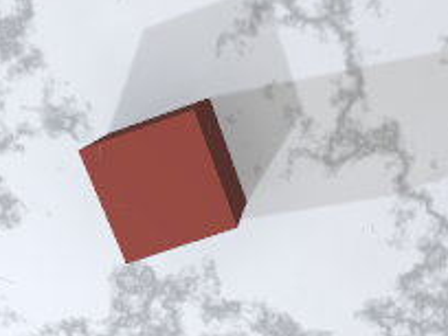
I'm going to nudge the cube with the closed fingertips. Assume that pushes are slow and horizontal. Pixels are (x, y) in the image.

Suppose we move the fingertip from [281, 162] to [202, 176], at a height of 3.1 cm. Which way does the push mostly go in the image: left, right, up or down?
left

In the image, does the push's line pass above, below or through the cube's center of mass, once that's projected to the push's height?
Through it

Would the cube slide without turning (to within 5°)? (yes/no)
yes
